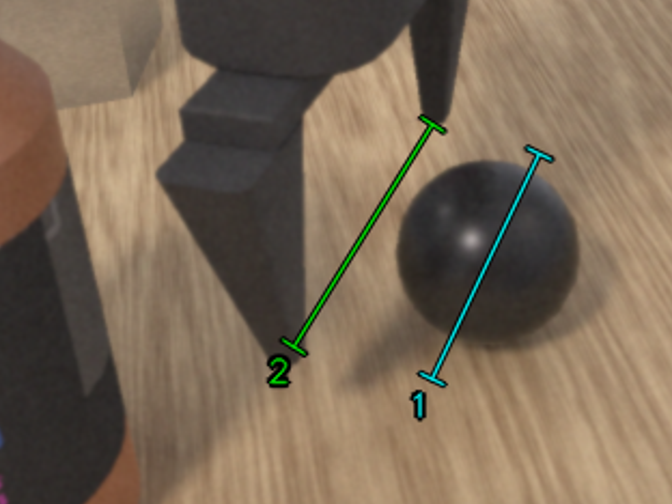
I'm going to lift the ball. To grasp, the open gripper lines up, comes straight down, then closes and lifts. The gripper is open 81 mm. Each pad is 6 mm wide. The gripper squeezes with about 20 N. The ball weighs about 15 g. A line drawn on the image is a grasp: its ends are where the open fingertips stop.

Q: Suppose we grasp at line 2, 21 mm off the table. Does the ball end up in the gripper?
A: No
